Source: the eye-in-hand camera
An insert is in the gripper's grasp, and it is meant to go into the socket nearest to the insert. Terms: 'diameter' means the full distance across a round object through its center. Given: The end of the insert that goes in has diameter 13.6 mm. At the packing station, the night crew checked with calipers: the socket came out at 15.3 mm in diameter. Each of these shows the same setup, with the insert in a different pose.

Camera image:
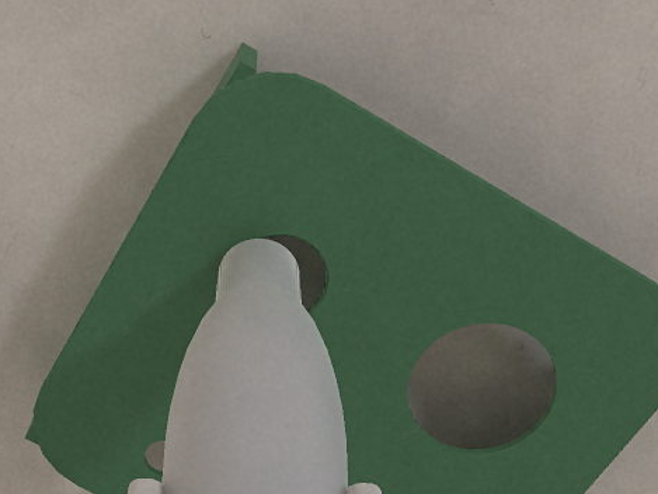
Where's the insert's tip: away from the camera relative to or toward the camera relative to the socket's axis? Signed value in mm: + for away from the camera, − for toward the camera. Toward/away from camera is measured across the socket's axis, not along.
-1.4
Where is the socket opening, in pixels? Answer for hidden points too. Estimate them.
(280, 279)
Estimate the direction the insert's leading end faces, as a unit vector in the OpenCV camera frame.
[0.04, -0.45, 0.89]
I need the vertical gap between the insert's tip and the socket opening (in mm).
1.2

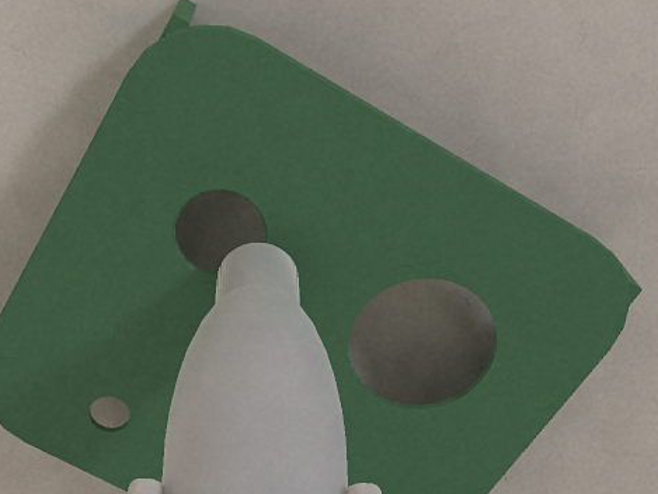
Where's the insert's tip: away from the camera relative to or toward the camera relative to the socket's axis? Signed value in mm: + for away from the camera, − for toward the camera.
+5.8
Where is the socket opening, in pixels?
(219, 234)
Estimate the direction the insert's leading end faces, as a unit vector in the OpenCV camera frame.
[0.04, -0.44, 0.90]
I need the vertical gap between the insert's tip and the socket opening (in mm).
4.3

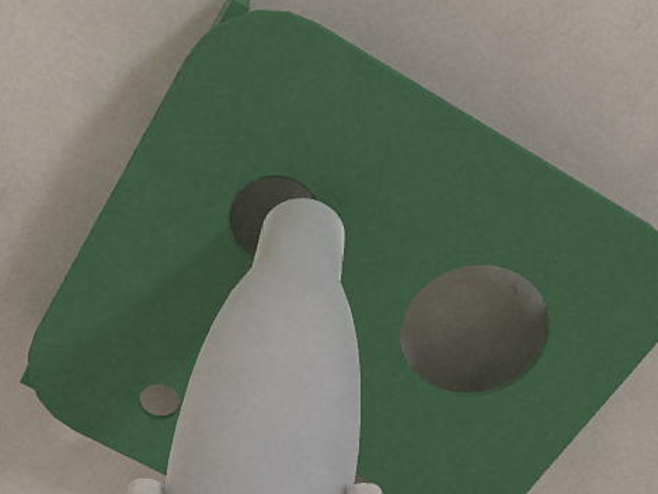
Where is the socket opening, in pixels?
(274, 221)
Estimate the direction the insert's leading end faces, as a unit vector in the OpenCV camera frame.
[0.15, -0.55, 0.82]
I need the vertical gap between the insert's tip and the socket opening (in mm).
6.7

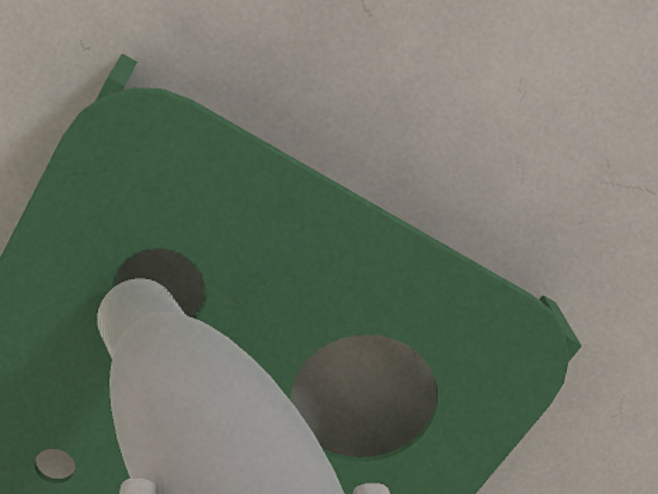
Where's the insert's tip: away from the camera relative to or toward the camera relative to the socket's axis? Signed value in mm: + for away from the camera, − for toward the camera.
+3.7
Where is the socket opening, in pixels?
(159, 292)
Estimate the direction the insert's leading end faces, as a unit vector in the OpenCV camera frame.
[-0.27, -0.34, 0.90]
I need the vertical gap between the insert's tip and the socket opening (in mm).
3.4
